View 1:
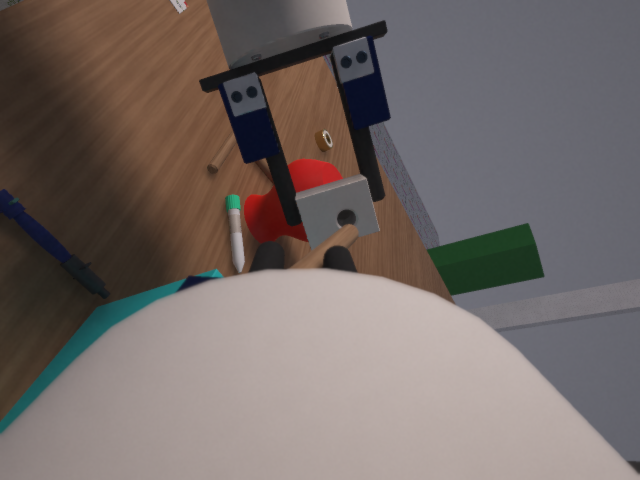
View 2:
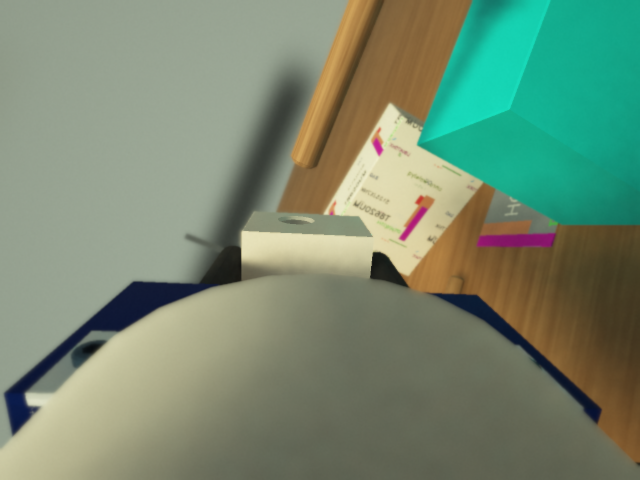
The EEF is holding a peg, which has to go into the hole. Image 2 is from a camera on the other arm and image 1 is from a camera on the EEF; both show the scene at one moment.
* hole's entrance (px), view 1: [346, 219]
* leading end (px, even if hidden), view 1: [349, 233]
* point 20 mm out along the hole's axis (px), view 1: [351, 228]
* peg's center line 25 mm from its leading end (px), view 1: [336, 244]
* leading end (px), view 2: [302, 164]
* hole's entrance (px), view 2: [296, 220]
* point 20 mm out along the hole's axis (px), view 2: [298, 160]
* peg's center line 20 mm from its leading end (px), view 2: [325, 105]
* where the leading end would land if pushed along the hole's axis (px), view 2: [299, 218]
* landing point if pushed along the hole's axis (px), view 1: [345, 224]
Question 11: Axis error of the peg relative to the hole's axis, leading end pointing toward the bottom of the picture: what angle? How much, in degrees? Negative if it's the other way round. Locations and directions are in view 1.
2
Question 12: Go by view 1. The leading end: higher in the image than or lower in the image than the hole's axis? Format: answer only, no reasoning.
lower
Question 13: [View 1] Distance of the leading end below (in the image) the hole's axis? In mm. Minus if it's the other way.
2.9
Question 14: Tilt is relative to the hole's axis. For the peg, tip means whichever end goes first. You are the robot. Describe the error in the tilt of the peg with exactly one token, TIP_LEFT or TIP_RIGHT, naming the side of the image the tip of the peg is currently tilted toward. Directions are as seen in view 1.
TIP_RIGHT
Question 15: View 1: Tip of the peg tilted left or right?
Right
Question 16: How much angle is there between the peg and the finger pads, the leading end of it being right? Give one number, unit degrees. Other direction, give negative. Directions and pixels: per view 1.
20
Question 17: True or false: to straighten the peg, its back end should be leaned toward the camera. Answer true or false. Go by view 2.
false
